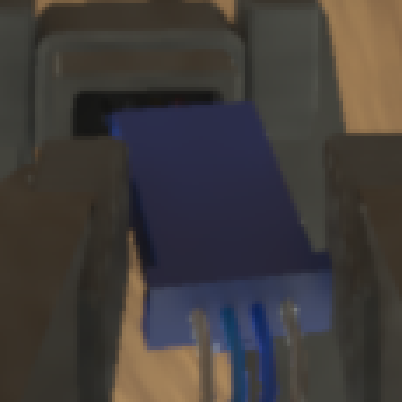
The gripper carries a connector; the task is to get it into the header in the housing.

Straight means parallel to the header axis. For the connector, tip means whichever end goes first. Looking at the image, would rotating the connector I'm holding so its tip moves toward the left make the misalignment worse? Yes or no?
Yes
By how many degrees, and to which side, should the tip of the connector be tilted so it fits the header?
7° to the right
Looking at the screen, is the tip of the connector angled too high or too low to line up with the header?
Too high
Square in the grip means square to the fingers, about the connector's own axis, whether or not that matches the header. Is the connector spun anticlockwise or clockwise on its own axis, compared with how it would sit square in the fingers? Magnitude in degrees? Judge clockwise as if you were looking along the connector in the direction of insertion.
clockwise, 5°
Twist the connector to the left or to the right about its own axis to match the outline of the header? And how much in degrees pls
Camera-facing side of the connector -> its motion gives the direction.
0°
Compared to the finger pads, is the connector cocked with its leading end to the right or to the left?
left
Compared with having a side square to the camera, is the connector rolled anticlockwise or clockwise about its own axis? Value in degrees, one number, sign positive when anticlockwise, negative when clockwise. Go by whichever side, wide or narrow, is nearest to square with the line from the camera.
-19
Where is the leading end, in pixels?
(182, 128)
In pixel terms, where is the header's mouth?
(148, 123)
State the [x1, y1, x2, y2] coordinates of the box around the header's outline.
[72, 88, 223, 160]
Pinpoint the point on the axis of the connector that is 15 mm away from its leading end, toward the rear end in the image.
(225, 259)
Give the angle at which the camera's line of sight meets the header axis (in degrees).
13°
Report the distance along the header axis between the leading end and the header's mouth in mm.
Unclear from nearly end-on: roughly 0 to 13 mm. A look from the side would settle it.
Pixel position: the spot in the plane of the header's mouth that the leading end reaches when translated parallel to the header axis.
(180, 121)
